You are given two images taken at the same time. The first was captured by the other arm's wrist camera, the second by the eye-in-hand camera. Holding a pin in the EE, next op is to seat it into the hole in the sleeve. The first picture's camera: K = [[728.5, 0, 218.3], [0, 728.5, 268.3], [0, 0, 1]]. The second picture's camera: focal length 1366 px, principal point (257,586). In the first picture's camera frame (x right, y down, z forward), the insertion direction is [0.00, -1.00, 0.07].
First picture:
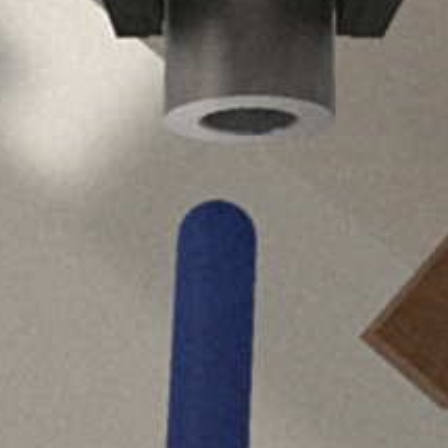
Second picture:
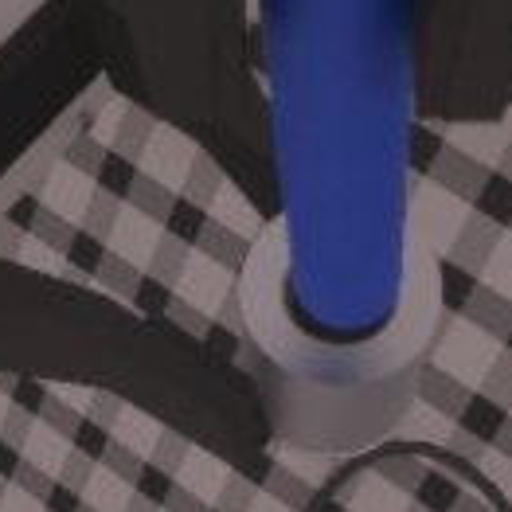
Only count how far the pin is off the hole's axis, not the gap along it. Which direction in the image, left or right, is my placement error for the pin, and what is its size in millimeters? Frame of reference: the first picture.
Left, 4.8 mm

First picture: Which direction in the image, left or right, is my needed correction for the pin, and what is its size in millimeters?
Right, 4.8 mm

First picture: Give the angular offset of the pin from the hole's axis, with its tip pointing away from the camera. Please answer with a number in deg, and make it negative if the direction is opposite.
+4

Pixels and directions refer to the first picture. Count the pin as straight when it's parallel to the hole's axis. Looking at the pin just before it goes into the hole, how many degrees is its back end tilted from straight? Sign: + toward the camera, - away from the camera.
+4°

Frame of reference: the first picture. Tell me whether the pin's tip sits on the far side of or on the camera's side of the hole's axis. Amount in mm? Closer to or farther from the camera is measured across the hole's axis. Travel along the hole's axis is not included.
Far side, 4.1 mm

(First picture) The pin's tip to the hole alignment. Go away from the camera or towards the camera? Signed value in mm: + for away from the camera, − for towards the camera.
-4.1

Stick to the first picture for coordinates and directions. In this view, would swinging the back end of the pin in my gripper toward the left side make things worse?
Yes

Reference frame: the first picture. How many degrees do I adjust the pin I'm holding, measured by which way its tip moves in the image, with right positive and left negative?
-2°
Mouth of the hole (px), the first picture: (249,122)
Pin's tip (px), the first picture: (218,201)
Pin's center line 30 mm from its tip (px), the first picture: (210,390)
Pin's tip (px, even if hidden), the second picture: (348,295)
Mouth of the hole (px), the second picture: (340,289)
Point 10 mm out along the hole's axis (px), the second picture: (345,254)
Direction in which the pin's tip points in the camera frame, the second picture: [0.08, 0.22, 0.97]
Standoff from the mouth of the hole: 11.7 mm
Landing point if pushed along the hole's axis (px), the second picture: (342,334)
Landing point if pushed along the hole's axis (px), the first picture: (218,129)
